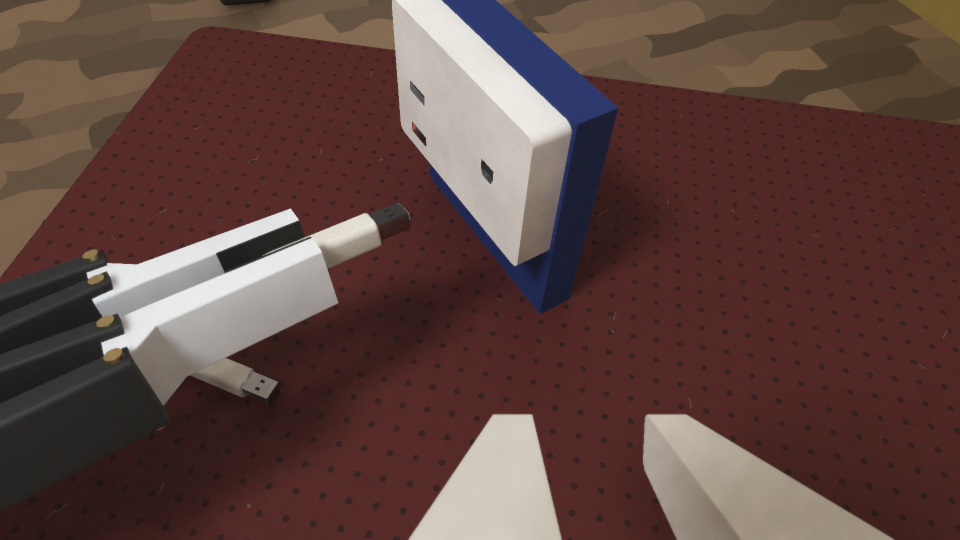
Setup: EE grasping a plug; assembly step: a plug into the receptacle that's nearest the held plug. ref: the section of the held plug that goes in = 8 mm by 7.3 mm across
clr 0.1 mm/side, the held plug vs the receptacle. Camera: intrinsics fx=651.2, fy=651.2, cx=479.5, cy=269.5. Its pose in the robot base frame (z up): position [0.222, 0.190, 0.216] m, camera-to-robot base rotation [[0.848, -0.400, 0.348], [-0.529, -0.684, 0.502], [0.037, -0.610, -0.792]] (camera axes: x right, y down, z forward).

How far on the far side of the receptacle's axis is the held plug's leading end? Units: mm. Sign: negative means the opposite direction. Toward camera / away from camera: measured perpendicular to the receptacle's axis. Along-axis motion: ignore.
-6

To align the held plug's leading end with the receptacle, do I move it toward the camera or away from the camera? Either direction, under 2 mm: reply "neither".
away

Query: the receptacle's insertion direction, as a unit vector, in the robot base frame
[1.00, 0.00, 0.00]

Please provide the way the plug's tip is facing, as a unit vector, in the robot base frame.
[1.00, 0.00, 0.00]

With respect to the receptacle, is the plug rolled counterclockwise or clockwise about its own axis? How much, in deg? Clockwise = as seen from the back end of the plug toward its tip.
counterclockwise, 15°

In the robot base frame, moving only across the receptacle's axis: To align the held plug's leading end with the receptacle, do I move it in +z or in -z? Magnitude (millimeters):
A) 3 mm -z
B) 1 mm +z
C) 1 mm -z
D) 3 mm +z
A

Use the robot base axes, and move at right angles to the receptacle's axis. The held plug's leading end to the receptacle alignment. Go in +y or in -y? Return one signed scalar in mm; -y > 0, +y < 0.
-6

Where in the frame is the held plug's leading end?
(405, 215)

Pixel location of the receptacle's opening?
(486, 172)

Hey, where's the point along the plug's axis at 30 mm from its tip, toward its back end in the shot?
(324, 249)

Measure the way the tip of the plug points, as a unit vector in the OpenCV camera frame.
[0.85, -0.40, 0.35]

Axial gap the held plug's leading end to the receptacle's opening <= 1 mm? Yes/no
no

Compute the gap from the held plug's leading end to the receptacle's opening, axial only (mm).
37 mm

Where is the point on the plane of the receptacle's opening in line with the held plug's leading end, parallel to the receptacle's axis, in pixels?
(496, 177)
